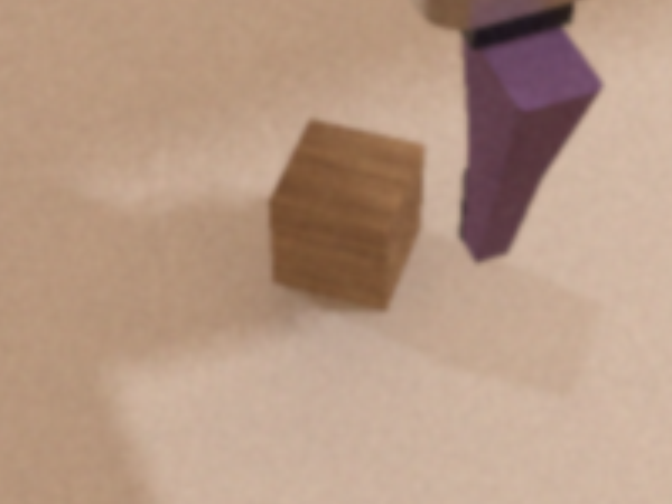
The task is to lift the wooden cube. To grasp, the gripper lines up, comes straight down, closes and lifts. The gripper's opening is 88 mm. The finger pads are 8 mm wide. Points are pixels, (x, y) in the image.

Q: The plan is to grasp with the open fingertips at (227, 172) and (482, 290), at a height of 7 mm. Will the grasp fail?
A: No
